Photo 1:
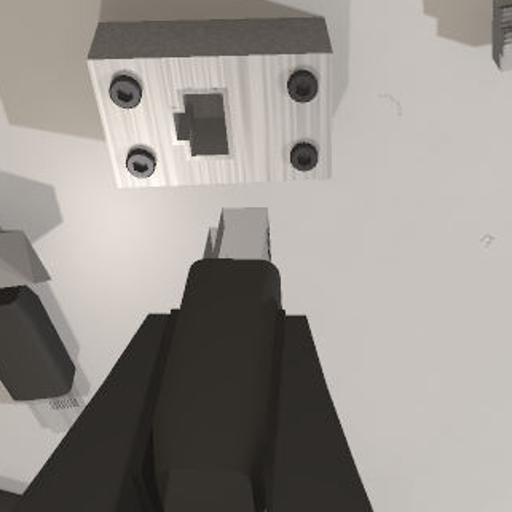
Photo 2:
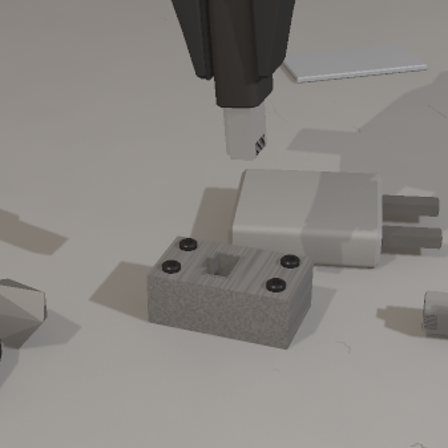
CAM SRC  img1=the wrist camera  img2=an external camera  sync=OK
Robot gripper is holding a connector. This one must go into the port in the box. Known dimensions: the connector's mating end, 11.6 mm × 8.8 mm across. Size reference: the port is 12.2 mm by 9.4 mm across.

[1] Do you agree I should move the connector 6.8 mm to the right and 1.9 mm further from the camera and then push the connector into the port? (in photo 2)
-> No. That move goes the wrong way. Tilt the connector's tail end 5.0° to the right and 3.5° nearer to the camera, pivoting on its leading end. Move the connector 6.8 mm to the left and 1.9 mm further from the camera. Then guide it straight in.
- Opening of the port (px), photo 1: [206, 125]
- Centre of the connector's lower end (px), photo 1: [248, 240]
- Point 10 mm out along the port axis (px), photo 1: [205, 153]
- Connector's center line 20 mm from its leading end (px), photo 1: [235, 328]
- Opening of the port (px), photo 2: [222, 265]
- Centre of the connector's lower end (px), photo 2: [249, 152]
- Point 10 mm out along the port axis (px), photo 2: [222, 234]
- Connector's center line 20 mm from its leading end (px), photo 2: [243, 80]
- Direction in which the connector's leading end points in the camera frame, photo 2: [0.14, 0.87, 0.47]
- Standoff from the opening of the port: 36.3 mm
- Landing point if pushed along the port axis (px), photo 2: [246, 268]
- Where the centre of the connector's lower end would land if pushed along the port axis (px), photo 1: [244, 122]
